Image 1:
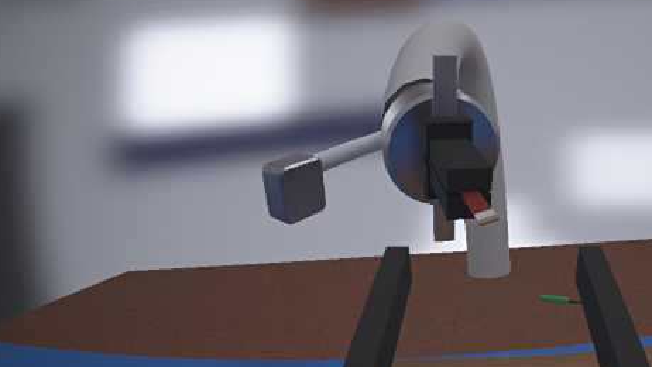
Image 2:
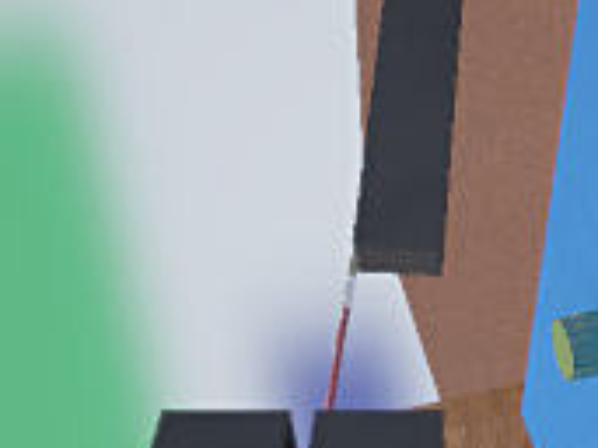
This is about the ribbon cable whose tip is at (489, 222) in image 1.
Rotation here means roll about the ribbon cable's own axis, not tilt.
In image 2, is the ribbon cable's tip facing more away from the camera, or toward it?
Away
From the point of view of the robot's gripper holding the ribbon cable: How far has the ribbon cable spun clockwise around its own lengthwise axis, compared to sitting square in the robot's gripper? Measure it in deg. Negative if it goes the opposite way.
+14
